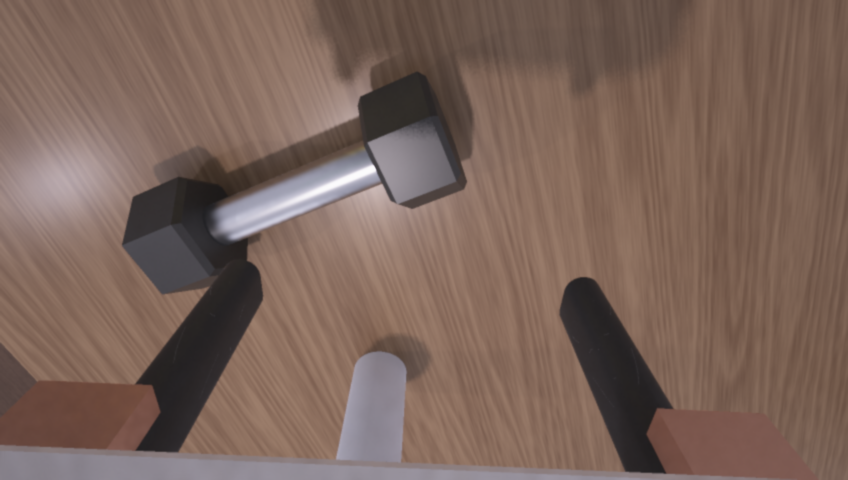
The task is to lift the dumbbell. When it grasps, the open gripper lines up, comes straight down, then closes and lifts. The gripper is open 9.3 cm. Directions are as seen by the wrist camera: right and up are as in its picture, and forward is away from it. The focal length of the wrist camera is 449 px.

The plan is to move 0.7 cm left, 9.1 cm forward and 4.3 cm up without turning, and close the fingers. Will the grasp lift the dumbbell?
No
